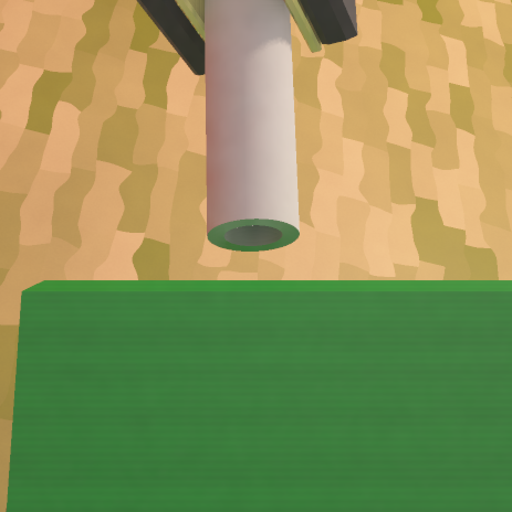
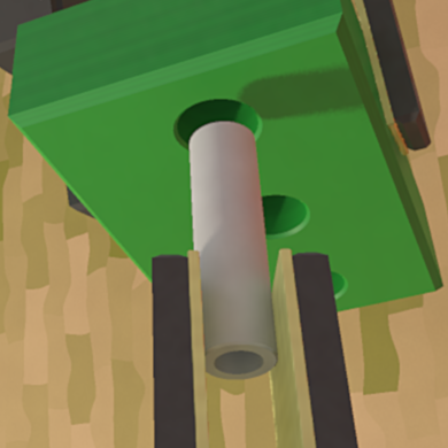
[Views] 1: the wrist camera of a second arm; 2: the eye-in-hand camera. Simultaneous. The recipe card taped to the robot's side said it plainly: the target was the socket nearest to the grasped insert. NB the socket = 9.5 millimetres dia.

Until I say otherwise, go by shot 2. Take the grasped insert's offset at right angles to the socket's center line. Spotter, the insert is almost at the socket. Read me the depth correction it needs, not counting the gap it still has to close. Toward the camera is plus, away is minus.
-4.1 mm
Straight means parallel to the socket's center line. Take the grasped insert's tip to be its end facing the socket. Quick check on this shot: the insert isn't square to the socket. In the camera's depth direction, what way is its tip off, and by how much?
Away from the camera, 2°
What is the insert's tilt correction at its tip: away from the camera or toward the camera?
The tip needs 2° toward the camera.
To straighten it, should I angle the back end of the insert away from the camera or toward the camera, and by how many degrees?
Away from the camera, 2 degrees
